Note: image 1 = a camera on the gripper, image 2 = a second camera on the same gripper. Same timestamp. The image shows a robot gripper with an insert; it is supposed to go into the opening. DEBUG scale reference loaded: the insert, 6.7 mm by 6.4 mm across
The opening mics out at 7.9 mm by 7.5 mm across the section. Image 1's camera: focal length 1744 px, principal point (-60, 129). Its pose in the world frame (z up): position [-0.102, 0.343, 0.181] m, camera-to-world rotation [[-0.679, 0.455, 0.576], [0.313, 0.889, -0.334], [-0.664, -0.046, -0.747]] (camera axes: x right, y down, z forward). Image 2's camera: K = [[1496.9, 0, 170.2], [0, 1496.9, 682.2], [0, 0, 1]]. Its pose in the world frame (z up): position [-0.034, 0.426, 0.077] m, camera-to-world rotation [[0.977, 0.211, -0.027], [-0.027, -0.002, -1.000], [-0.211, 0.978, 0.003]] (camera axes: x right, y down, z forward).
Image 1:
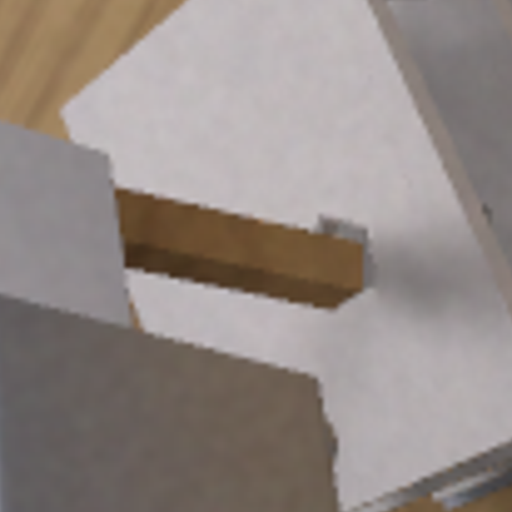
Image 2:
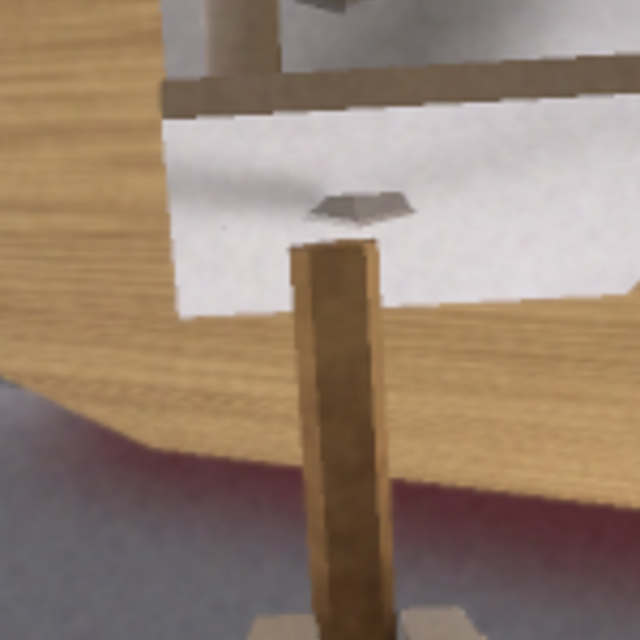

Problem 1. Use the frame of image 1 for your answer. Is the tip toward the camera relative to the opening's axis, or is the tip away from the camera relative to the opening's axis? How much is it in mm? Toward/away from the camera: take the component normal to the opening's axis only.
toward, 2.7 mm

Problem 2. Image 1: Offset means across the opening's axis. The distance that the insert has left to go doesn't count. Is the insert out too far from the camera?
No

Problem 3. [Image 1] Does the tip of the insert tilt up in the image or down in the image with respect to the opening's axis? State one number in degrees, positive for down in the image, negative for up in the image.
+17.7

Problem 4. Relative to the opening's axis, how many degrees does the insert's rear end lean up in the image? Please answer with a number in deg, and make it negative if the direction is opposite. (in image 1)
+17.7

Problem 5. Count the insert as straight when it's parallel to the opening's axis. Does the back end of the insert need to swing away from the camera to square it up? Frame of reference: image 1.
No
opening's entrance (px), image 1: (340, 260)
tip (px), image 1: (343, 271)
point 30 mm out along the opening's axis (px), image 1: (84, 303)
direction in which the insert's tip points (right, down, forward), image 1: [0.89, 0.21, 0.40]
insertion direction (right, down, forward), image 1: [0.82, -0.07, 0.57]
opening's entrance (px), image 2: (361, 210)
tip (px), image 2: (334, 242)
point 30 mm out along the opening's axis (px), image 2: (379, 606)
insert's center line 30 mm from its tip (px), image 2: (355, 626)
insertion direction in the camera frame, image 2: [-0.05, -1.00, 0.00]
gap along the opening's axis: 2.8 mm
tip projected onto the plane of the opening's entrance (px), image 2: (332, 204)
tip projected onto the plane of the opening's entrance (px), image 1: (365, 268)
